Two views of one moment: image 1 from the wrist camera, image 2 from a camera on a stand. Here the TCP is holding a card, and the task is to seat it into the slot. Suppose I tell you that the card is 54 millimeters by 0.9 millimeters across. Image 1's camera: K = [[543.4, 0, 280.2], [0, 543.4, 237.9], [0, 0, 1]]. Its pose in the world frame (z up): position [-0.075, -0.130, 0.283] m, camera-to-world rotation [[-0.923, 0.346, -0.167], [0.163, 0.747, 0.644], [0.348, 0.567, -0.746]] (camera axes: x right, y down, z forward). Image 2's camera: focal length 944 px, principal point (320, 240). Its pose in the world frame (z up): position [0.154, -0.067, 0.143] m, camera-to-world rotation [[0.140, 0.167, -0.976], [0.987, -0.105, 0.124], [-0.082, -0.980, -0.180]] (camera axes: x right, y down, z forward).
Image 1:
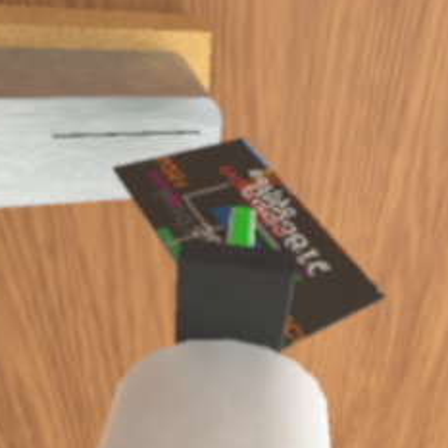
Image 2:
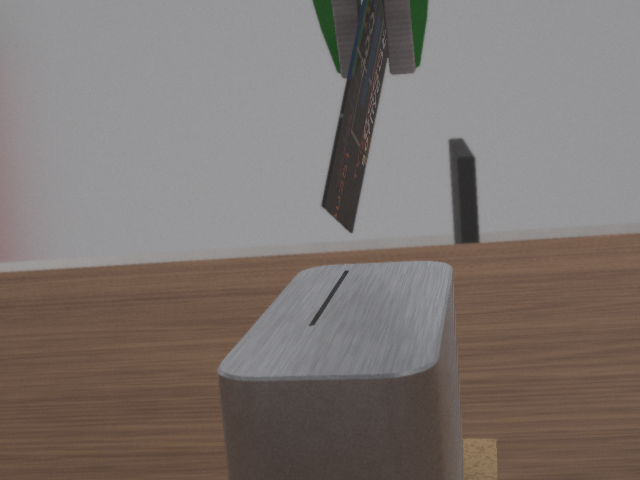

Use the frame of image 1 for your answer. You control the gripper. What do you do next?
Swing the card's tail end 12 deg left and 19 deg closer to the camera, pivoting on its tip. Shift the card 15.5 mm left and 6.1 mm closer to the camera. Then push it straight in.
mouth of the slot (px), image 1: (129, 134)
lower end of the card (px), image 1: (182, 151)
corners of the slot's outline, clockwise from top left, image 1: (54, 134), (197, 130), (197, 133), (55, 137)
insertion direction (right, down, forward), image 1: [-0.35, -0.57, 0.75]
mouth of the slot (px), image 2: (331, 294)
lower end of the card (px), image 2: (338, 221)
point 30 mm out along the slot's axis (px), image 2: (321, 173)
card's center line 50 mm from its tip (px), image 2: (375, 36)
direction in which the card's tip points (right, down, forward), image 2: [-0.20, 0.98, -0.08]
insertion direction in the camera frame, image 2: [0.08, 0.98, 0.18]
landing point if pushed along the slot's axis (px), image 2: (343, 279)
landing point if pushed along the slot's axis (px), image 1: (173, 133)
